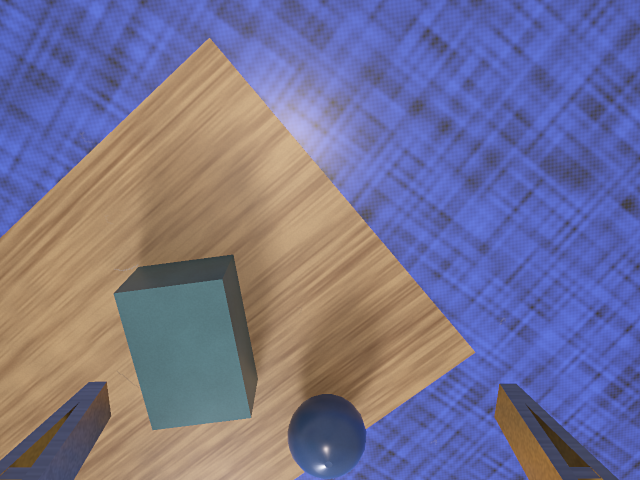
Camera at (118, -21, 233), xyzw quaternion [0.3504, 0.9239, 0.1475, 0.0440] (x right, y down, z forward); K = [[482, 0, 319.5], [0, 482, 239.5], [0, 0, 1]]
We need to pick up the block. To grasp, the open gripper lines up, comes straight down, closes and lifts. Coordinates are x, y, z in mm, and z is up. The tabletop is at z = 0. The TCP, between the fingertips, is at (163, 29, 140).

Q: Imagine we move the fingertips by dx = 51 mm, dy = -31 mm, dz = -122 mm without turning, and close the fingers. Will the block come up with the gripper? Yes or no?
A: No

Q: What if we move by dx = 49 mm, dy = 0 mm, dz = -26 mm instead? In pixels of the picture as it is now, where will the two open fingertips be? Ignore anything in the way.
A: (32, 439) and (331, 440)

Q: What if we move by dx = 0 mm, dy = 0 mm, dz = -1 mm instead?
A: (111, 395) and (494, 396)

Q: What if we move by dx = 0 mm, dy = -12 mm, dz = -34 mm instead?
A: (122, 298) and (429, 301)
